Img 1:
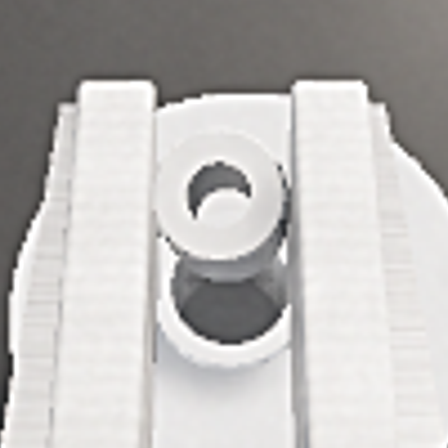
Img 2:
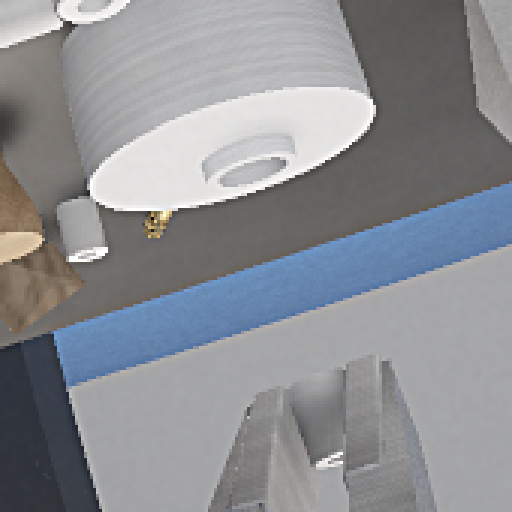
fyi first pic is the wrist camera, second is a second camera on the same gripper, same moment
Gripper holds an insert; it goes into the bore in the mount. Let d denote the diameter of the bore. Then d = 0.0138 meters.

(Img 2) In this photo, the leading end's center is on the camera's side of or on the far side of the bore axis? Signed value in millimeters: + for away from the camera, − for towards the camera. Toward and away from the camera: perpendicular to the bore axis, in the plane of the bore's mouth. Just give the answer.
-4.5
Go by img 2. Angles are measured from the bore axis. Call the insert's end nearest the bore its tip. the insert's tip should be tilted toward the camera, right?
yes
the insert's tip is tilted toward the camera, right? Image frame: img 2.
no
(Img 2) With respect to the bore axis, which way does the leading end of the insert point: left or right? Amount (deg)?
left, 1 degree
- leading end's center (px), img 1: (226, 219)
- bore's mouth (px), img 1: (230, 286)
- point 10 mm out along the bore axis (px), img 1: (230, 263)
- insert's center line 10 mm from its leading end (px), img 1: (221, 202)
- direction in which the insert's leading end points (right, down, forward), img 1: [0.05, 0.14, 0.99]
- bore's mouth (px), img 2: (252, 172)
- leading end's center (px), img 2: (316, 382)
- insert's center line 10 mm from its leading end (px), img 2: (334, 434)
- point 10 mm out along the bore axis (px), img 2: (267, 221)
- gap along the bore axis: 41.5 mm
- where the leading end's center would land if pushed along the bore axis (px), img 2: (249, 165)
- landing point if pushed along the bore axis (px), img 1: (226, 325)
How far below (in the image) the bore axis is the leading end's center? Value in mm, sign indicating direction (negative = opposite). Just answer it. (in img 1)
+4.5
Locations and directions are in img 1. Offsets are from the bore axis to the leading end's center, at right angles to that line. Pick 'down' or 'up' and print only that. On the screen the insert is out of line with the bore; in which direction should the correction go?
up
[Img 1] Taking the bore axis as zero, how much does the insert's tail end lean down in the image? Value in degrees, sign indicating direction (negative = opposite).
+9
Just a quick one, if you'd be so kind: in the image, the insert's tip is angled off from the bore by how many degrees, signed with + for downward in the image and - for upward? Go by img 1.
-9°
